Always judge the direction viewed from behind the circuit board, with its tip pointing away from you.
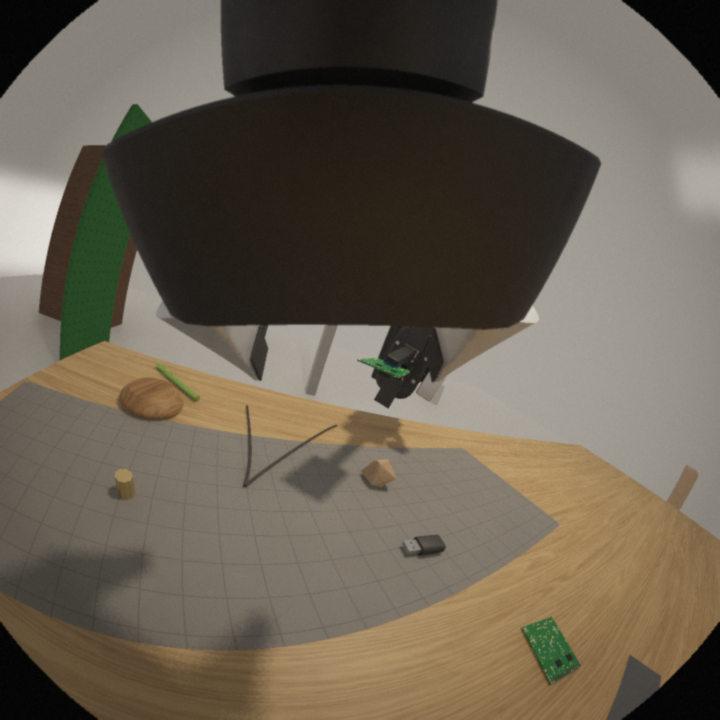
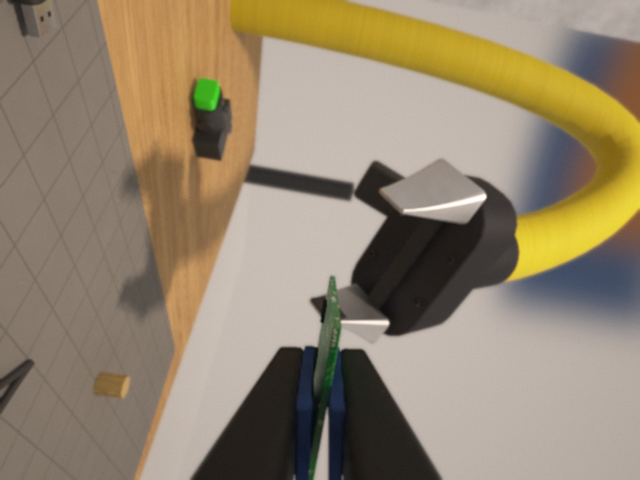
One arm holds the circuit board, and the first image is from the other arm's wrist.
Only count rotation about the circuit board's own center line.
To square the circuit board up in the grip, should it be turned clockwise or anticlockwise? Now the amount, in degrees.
Anticlockwise, 8.5 degrees
